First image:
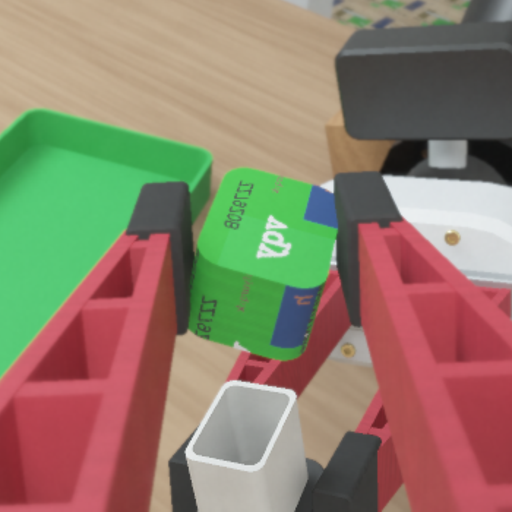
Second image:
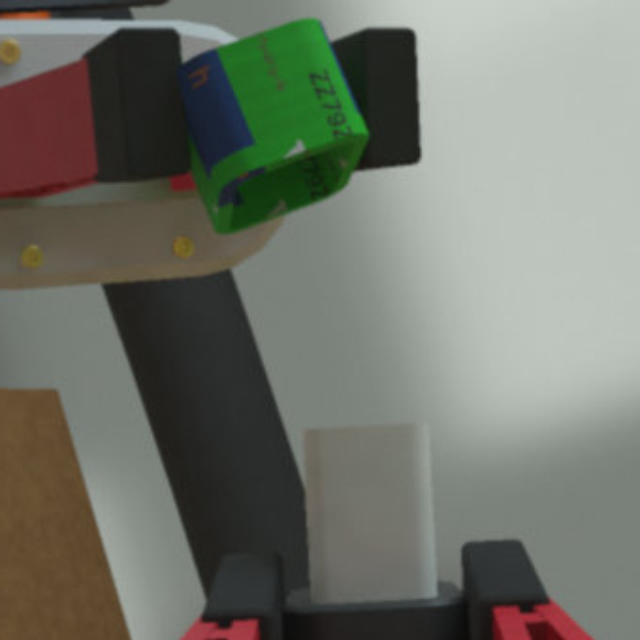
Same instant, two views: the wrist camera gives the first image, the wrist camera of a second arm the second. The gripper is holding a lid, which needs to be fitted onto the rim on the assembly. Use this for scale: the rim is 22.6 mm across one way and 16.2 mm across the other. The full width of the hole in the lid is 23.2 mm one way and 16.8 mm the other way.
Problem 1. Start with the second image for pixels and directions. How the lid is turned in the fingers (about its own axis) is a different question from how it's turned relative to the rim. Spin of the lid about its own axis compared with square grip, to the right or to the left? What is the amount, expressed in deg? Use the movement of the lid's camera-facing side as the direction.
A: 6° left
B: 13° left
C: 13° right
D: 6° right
B
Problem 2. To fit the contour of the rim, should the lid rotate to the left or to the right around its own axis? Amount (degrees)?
Left, 10°
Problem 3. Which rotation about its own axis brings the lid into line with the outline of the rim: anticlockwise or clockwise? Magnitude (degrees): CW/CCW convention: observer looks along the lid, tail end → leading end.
Clockwise, 10°
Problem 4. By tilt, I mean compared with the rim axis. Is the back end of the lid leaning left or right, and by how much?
Left, 20°
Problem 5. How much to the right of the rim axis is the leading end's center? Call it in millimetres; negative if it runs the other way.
-9
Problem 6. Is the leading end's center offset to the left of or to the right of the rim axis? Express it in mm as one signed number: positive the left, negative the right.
9
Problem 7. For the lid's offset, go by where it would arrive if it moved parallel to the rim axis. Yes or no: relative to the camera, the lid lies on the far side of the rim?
Yes
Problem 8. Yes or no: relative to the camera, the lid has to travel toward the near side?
Yes
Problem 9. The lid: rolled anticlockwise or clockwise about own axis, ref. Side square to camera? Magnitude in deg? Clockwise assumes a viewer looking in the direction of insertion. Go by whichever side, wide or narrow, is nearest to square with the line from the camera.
Anticlockwise, 12°
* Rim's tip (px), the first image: [242, 423]
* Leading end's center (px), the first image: [255, 295]
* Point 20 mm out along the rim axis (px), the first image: [226, 342]
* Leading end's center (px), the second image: [289, 188]
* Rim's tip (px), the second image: [365, 429]
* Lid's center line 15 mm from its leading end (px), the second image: [247, 88]
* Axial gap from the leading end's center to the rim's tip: 34 mm
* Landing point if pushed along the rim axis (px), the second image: [302, 433]
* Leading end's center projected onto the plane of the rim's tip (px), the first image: [279, 439]
